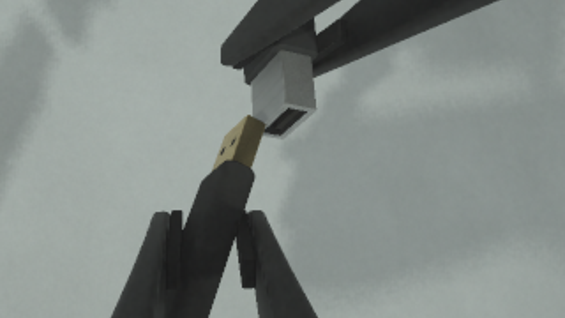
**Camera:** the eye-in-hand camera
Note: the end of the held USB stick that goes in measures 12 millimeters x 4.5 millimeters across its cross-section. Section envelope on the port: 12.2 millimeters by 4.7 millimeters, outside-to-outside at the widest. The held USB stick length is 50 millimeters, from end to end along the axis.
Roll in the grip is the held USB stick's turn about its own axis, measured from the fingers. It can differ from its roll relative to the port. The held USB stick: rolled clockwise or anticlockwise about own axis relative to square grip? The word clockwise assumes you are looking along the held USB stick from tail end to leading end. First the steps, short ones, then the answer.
Across its leading end, its midline runs from (236, 124) to (254, 134)
Square in the fingers, that would run from (235, 126) to (255, 132)
So it's rolled about 24° clockwise
So: clockwise
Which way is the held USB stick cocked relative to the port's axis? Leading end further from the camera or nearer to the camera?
further
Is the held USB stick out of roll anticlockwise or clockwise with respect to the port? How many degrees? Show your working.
Across its leading end, its midline runs from (236, 124) to (254, 134)
Matched to the port, that would run from (236, 124) to (254, 134)
So it's rolled about 0°
So: 0°
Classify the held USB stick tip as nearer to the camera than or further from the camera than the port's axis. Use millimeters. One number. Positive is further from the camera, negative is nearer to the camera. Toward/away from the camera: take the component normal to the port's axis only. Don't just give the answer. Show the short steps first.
Leading end at (245, 129), port at (284, 122)
Gap along the axis ≈ 2.1 mm
Pushed straight in, it lands at (244, 120)
Its miss has a component of 3.6 px nearer to the camera
Scale that way ≈ 2.15 px/mm
Offset = 3.6 / 2.15 = 1.7 mm
So: -1.7
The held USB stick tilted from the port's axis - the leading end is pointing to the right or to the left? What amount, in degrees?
19° right
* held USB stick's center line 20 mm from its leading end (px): (216, 211)
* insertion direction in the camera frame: [-0.01, -0.87, 0.50]
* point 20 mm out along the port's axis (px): (290, 210)
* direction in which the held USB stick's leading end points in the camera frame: [0.32, -0.77, 0.55]
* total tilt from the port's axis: 20°
